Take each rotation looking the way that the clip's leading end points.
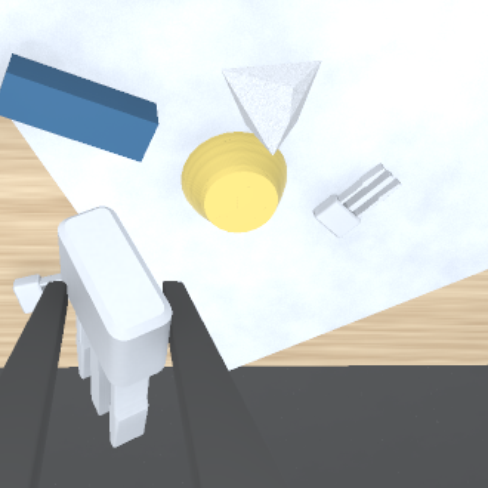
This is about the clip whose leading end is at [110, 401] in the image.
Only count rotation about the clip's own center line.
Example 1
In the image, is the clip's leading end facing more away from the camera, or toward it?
away
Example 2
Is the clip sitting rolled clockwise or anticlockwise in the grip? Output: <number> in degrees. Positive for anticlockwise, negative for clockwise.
+25
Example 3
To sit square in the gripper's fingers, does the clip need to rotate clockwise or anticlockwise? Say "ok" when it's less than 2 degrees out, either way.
clockwise
